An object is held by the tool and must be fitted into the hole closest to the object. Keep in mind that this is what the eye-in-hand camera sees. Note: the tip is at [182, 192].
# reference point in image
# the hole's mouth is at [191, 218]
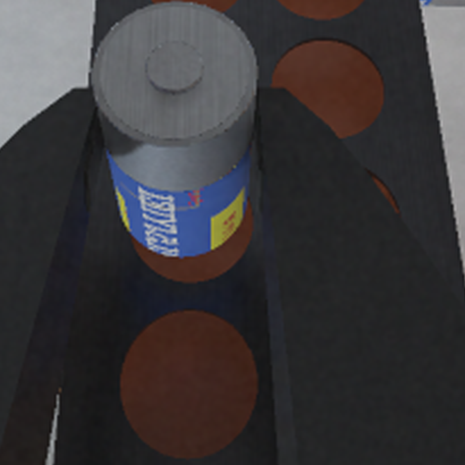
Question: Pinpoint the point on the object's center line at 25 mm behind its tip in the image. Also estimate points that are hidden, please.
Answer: [179, 138]

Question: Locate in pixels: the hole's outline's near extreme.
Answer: [195, 282]

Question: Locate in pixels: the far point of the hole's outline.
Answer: [187, 160]

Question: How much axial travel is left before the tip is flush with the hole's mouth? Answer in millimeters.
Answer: 14.8 mm

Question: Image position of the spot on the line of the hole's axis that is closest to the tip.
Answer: [189, 191]

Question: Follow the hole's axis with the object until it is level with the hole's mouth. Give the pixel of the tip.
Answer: [184, 218]

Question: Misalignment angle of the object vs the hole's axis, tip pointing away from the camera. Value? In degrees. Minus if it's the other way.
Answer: 0

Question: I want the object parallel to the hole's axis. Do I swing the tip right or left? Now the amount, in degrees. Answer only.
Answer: 0°
